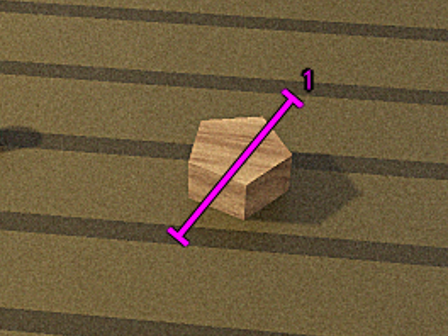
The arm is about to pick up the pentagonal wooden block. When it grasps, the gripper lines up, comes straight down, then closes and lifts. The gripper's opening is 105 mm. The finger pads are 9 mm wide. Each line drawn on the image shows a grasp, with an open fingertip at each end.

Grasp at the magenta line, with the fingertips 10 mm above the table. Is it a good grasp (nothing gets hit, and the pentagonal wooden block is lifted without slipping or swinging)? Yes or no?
Yes
